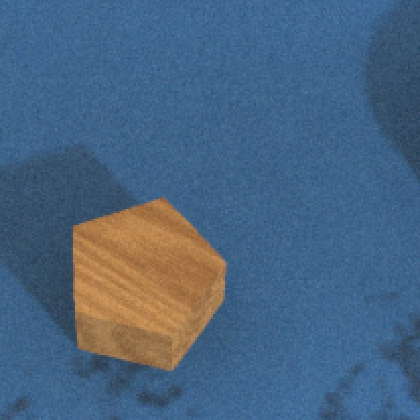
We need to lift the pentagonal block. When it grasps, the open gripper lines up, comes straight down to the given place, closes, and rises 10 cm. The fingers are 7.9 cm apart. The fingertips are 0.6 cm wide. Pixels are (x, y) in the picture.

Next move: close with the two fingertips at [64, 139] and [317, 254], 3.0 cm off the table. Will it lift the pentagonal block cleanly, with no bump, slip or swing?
No
